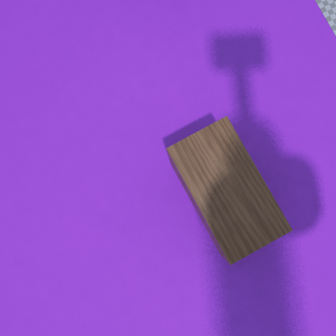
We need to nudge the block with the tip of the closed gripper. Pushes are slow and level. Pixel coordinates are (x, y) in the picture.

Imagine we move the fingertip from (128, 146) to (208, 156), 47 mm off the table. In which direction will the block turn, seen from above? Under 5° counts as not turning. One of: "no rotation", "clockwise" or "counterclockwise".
clockwise
